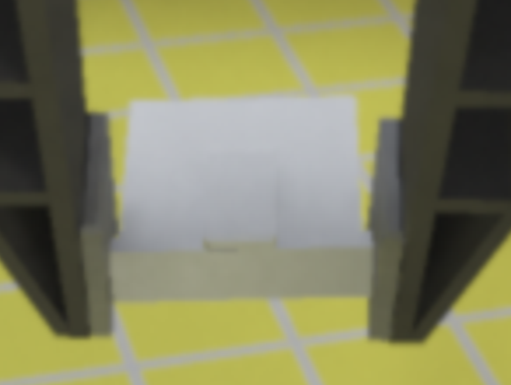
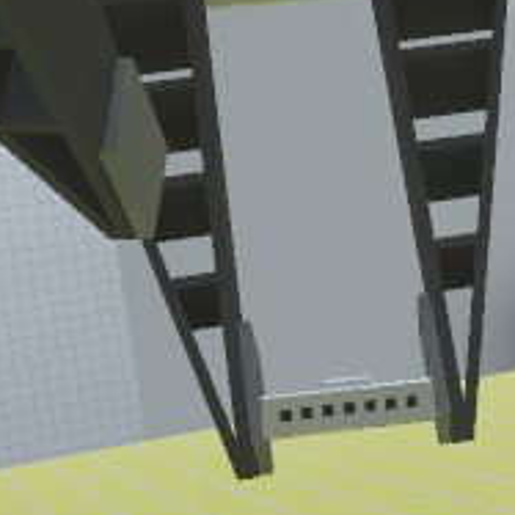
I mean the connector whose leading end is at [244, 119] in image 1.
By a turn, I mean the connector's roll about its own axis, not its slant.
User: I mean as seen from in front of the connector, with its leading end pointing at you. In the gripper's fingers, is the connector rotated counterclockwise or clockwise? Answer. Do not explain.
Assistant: clockwise
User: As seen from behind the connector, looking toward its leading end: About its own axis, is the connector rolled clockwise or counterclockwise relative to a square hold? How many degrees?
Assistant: counterclockwise, 3°
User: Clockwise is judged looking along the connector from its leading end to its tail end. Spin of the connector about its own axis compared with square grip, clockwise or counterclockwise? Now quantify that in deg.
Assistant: clockwise, 3°
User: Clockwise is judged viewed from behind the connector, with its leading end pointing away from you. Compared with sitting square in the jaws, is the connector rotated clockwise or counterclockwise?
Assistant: counterclockwise
